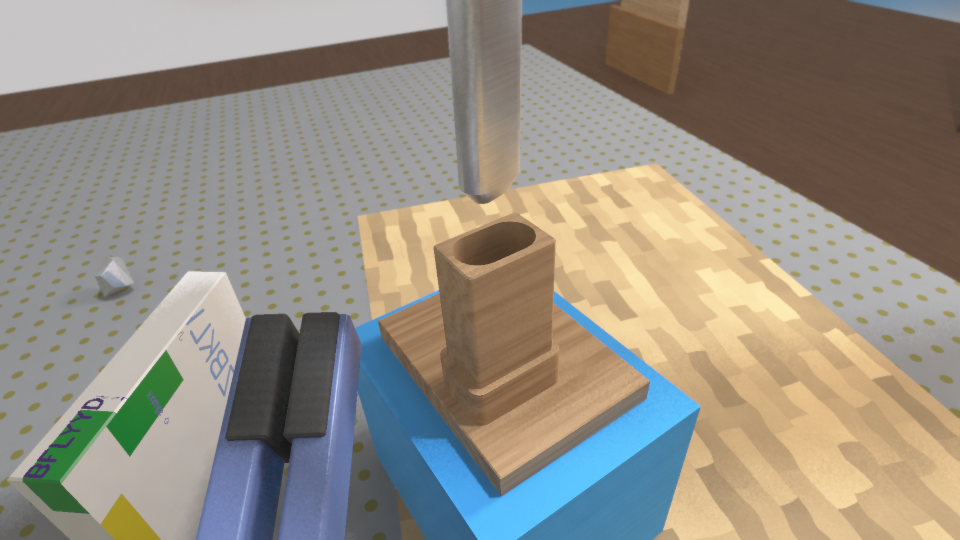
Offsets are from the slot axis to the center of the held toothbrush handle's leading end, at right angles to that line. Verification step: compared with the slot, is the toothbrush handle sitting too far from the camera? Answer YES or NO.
YES

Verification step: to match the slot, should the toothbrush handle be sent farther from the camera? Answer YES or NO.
NO

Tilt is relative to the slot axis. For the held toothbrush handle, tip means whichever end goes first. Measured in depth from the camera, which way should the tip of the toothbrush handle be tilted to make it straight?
Toward the camera

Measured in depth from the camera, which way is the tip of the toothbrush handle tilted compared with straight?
Away from the camera

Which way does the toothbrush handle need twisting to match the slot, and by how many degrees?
Clockwise, 14°

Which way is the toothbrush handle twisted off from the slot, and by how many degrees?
Counterclockwise, 14°
